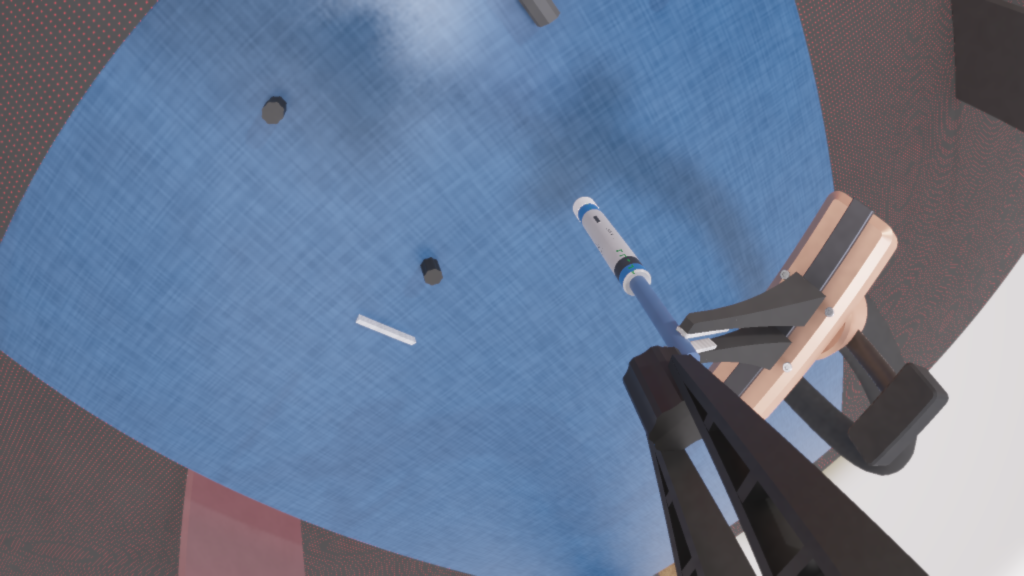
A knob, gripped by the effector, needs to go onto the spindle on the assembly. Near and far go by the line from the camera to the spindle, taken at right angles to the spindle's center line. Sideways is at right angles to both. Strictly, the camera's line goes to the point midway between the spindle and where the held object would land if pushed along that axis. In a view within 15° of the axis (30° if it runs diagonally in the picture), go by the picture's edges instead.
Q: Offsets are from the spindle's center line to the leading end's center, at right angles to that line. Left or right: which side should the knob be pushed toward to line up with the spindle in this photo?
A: right
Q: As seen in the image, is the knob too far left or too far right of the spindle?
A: Too far left
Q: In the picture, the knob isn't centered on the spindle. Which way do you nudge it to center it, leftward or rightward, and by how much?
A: Rightward, 9.8 mm
